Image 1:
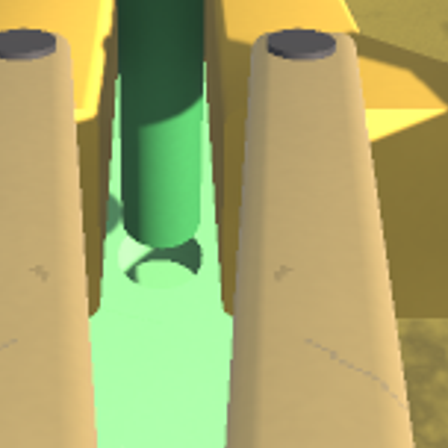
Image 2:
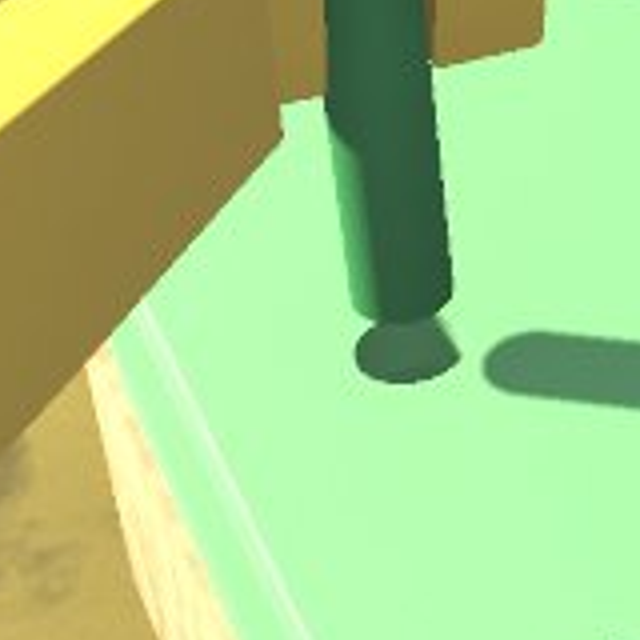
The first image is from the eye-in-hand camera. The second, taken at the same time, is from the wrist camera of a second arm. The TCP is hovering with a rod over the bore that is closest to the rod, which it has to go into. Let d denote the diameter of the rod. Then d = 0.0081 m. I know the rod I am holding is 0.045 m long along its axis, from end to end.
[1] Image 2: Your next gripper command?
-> It's lined up and straight, so slide it straight in.
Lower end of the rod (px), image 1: (161, 218)
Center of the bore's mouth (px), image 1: (160, 256)
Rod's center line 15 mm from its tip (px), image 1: (161, 112)
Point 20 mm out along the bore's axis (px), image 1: (160, 118)
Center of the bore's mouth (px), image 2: (410, 348)
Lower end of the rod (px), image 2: (402, 292)
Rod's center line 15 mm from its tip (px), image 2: (383, 139)
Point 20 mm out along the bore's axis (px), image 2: (385, 147)
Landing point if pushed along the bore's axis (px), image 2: (409, 348)
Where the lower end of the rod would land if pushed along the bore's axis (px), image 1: (161, 256)
